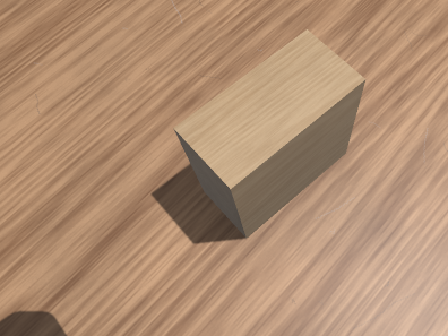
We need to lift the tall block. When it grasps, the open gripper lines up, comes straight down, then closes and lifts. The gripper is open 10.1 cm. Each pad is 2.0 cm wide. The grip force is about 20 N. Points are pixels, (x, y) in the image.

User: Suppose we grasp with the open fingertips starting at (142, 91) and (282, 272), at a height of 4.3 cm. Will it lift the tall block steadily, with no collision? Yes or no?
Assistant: Yes
